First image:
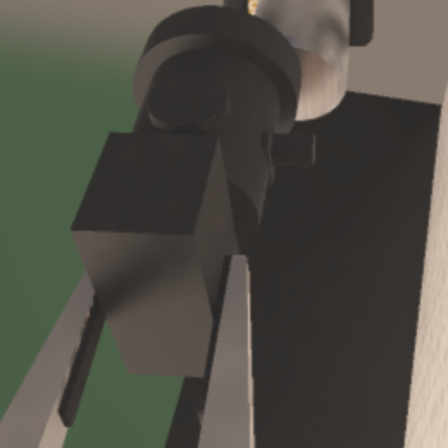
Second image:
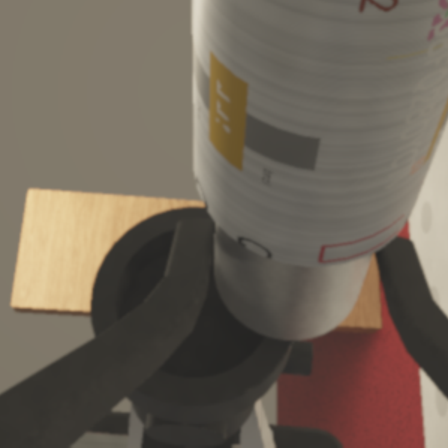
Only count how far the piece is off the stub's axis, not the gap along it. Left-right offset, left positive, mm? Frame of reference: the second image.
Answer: 15 mm
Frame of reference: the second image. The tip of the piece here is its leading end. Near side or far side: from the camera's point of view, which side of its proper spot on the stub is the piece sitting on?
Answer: Near side
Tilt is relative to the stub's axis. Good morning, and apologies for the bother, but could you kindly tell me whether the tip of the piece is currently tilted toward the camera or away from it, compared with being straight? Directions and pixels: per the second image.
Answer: Toward
